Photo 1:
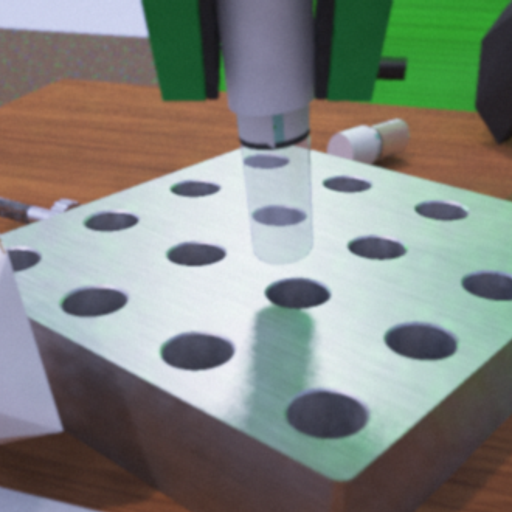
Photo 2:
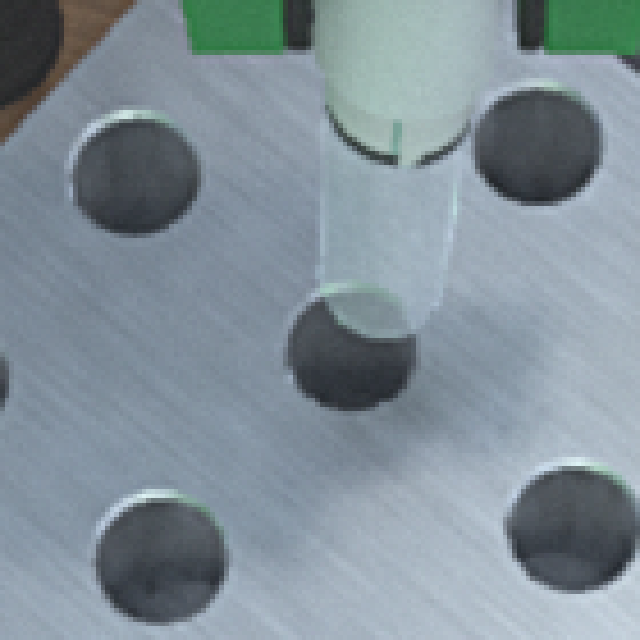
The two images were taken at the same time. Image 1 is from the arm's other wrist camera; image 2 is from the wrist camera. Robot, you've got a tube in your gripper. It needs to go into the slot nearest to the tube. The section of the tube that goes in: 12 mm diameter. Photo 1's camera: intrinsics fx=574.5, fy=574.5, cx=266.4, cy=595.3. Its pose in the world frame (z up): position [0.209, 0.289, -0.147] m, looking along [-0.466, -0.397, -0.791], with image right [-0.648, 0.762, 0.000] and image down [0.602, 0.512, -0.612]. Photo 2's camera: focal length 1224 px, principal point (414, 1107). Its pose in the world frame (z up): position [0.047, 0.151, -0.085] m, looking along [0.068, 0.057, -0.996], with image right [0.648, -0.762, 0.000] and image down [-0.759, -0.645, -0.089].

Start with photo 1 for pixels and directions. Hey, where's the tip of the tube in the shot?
(283, 251)
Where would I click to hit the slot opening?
(297, 292)
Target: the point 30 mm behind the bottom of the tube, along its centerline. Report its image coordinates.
(268, 48)
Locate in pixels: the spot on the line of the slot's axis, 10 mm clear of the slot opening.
(300, 239)
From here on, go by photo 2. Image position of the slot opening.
(351, 347)
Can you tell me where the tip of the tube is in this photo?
(380, 288)
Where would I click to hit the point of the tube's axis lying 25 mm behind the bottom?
(405, 24)
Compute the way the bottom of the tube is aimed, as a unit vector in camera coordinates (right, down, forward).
[-0.10, 0.15, 0.98]
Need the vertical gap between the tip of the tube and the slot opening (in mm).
7.9 mm
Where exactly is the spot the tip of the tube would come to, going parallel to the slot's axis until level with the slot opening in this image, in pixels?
(382, 346)
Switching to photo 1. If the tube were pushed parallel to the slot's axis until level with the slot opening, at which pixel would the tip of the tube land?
(282, 292)
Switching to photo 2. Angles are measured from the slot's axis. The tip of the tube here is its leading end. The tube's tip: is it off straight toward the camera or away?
Toward, by 3°.
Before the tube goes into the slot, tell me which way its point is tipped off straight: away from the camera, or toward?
Toward
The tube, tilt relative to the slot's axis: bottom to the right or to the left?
left
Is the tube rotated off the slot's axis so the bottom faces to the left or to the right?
left
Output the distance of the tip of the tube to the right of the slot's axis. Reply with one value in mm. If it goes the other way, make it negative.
3.2
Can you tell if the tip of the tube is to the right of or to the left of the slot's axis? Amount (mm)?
right, 3.2 mm
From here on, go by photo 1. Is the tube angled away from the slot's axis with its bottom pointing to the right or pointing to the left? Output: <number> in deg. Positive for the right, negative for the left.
6
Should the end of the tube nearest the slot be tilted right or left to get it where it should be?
left
